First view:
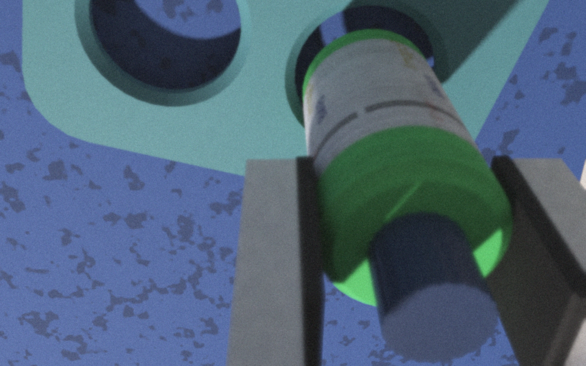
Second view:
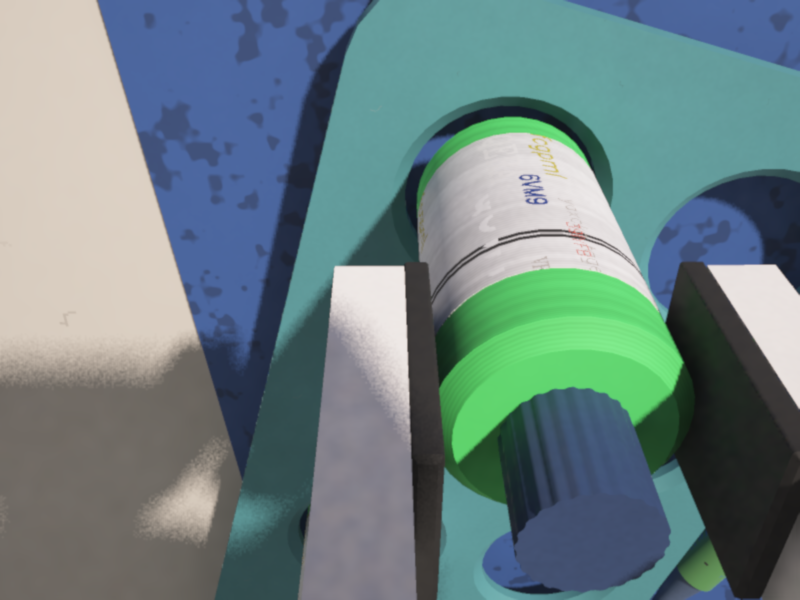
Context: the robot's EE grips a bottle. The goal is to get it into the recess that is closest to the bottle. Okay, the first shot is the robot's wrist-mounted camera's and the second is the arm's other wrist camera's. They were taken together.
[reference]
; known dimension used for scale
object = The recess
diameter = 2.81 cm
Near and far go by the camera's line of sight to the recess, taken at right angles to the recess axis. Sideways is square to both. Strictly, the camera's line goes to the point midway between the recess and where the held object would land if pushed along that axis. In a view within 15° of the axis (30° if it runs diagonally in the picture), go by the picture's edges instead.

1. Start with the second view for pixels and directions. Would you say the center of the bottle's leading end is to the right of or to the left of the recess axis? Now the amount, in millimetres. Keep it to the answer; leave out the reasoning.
0.5 mm right
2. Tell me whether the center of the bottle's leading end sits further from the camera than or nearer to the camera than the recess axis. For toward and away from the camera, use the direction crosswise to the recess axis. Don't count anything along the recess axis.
Nearer
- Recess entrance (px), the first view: [366, 80]
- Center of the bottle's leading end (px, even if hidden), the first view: [365, 87]
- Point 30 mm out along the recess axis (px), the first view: [392, 161]
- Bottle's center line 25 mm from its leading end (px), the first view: [385, 153]
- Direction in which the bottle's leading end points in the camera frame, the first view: [-0.02, -0.56, 0.83]
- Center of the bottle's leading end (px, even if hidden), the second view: [503, 194]
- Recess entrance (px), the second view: [501, 203]
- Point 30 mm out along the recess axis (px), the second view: [532, 328]
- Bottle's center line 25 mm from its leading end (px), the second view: [528, 293]
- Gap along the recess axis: 0.2 mm
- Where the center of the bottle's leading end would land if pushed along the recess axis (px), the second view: [502, 193]
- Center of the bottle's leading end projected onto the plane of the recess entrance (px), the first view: [365, 87]
